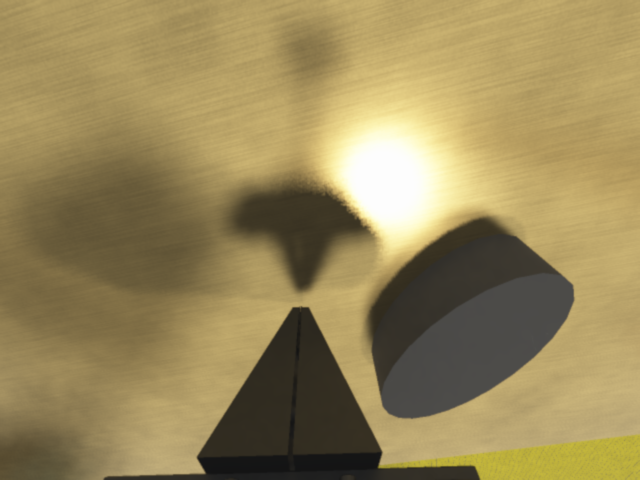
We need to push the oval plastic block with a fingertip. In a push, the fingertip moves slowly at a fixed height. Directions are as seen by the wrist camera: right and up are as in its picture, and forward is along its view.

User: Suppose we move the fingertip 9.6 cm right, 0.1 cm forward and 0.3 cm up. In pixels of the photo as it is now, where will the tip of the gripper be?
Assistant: (468, 306)

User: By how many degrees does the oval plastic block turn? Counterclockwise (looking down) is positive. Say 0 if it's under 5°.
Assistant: -31
